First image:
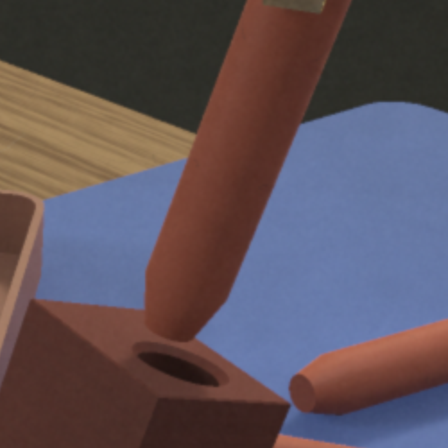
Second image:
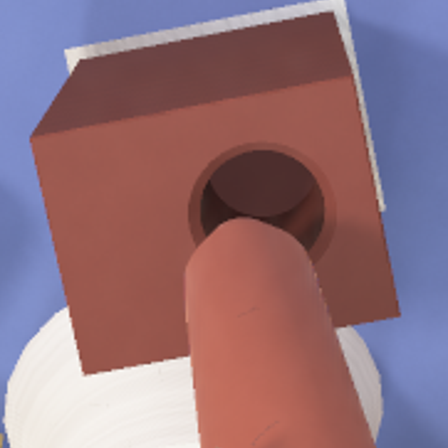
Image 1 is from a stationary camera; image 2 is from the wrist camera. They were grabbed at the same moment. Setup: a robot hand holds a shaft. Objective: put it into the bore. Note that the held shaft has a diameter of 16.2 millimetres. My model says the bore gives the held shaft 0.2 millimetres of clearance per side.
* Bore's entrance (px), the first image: (180, 363)
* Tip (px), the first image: (168, 329)
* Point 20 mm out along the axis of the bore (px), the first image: (218, 267)
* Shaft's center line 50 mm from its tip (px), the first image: (267, 79)
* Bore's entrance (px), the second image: (262, 214)
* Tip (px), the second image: (242, 254)
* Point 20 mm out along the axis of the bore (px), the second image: (262, 267)
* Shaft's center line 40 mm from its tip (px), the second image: (277, 410)
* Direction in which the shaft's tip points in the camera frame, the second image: [-0.10, -0.18, 0.98]
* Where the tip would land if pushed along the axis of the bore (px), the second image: (242, 240)
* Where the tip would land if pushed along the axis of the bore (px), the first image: (158, 355)
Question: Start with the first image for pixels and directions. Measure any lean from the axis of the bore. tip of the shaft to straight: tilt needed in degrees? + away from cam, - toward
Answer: -7°
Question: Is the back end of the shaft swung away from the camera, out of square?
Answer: No
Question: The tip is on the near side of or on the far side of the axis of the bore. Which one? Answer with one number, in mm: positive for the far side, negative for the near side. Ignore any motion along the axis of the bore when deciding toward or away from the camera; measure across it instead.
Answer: 0.2
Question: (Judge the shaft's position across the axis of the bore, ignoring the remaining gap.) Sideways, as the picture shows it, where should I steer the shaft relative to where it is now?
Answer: Further right
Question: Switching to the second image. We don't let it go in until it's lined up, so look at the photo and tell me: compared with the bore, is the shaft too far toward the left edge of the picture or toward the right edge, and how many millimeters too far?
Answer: Toward the left edge, 2.5 mm
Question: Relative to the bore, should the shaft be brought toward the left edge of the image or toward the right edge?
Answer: It should be brought toward the right edge.
